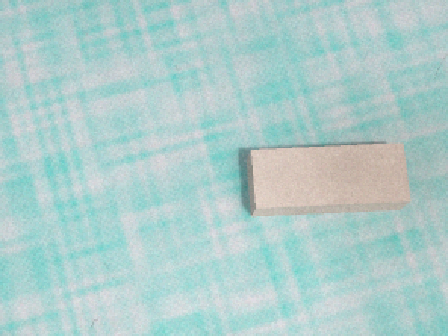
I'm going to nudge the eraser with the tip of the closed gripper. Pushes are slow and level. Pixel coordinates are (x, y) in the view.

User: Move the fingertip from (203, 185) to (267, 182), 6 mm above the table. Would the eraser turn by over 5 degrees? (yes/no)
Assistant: no

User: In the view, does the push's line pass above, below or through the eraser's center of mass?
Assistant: Through it
